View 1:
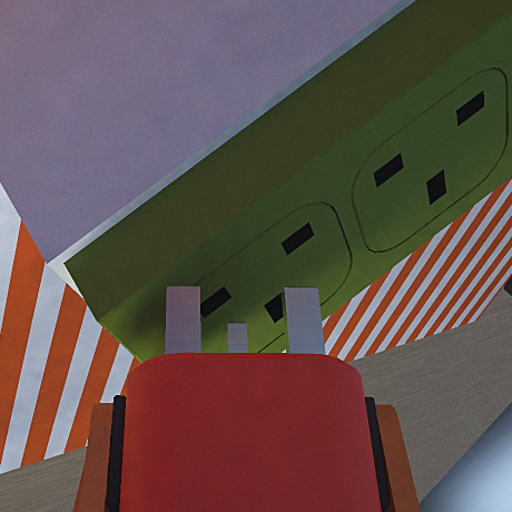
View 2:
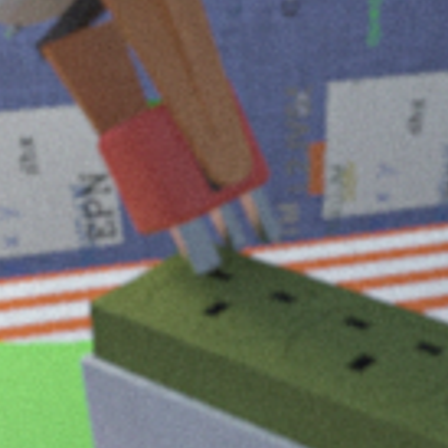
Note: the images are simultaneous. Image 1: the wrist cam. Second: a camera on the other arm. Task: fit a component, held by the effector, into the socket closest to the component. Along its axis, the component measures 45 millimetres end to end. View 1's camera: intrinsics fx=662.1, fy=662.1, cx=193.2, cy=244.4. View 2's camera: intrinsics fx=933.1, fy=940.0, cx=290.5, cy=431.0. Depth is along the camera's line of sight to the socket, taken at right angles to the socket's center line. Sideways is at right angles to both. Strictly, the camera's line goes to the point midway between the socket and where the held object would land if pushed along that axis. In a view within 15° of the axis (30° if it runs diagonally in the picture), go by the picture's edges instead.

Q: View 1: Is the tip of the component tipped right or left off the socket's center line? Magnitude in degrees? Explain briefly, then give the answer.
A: Tip at (238, 313)
30 mm back along its center line: (244, 464)
If it were straight, that would be at (328, 428)
The difference has a component of 89.4 px left
At about 5.71 px/mm, that's 89.4 / 5.71 = 15.7 mm
Its back end leans asin(15.7 / 30) = 32° that way, so its tip points right
Final answer: 32° right

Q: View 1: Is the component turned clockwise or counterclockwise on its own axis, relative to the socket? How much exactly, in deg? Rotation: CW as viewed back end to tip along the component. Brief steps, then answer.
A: Across its tip, its midline runs from (168, 312) to (307, 313)
Matched to the socket, that would run from (173, 324) to (307, 301)
So it's rolled about 22° clockwise
Final answer: 22° clockwise

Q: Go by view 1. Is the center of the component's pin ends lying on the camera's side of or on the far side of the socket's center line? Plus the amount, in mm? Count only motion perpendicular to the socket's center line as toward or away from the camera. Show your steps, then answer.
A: View 1: tip at (238, 313), socket at (268, 292)
View 2: tip at (228, 258), socket at (232, 298)
Let g be the gap along the axis, d the offset away from view 1's camera, and s the offset to the right in view 1
s ≈ -7.8 mm
In view 1 it looks -0.8 mm out along the axis: 0.84 g + 0.54 d + 0.02 s = -0.8
In view 2 it looks 11.4 mm out along the axis: 0.88 g - 0.41 d - 0.25 s = 11.4
Solving: g = 5.9 mm, d = -10.4 mm
Final answer: 10.4 mm to the camera's side
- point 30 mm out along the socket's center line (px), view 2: (233, 196)
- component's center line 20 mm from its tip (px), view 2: (197, 193)
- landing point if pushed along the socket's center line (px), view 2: (228, 277)
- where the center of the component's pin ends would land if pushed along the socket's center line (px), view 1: (223, 294)
